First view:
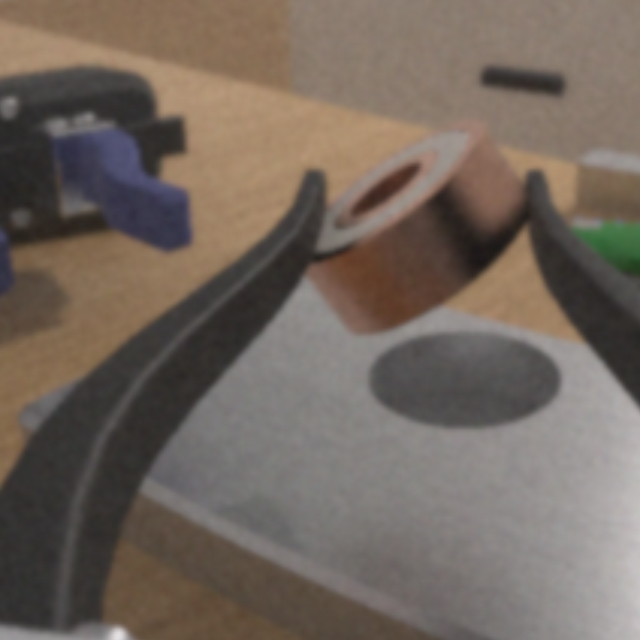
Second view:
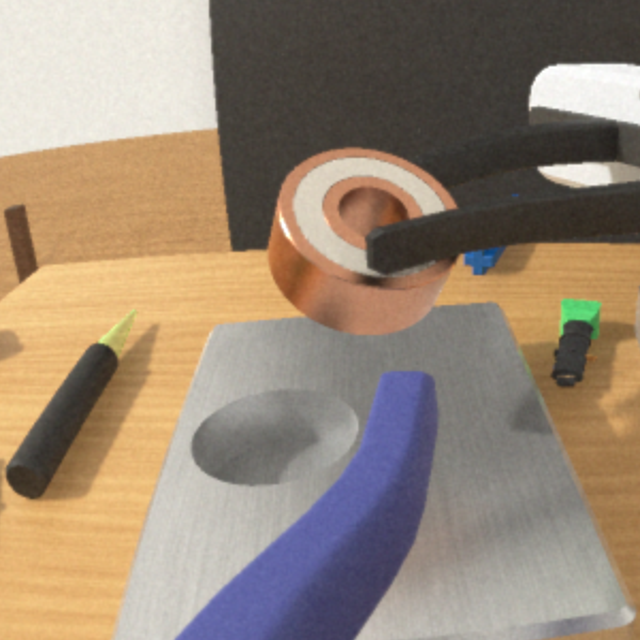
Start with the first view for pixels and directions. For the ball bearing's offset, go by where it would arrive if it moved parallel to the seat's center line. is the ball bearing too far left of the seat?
yes
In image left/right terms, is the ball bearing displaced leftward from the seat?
Yes
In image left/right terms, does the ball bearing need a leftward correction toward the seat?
No
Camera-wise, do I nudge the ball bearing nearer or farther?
farther
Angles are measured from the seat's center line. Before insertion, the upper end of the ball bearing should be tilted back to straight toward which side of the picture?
Right
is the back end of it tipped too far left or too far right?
left
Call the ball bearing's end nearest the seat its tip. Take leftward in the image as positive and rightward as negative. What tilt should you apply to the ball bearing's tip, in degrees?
34°
